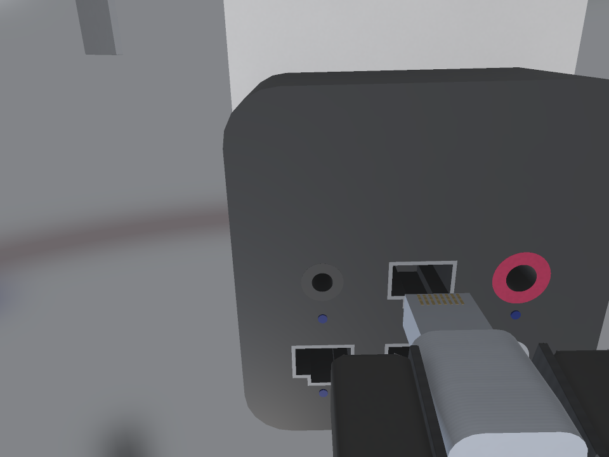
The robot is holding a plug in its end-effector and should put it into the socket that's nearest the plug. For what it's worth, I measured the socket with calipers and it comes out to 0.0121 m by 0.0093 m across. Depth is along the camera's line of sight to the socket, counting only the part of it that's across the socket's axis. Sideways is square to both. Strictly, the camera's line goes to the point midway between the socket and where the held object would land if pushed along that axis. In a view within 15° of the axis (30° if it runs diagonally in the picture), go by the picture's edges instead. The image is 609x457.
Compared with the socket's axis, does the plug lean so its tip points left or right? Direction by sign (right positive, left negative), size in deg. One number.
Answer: 0.0
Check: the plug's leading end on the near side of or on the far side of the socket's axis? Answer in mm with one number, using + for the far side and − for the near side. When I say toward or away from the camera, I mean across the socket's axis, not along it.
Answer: 0.0
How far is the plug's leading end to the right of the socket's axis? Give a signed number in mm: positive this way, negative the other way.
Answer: 0.0
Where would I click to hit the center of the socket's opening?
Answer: (421, 280)
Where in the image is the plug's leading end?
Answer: (435, 308)
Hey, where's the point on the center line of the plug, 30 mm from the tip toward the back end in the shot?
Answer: (498, 438)
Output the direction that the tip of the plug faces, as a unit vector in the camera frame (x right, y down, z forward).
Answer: [0.00, -0.37, 0.93]
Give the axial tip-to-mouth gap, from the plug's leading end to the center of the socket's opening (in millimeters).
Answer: 10.7 mm
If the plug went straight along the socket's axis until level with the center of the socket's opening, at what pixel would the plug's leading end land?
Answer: (421, 280)
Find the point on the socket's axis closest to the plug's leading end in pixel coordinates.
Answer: (435, 308)
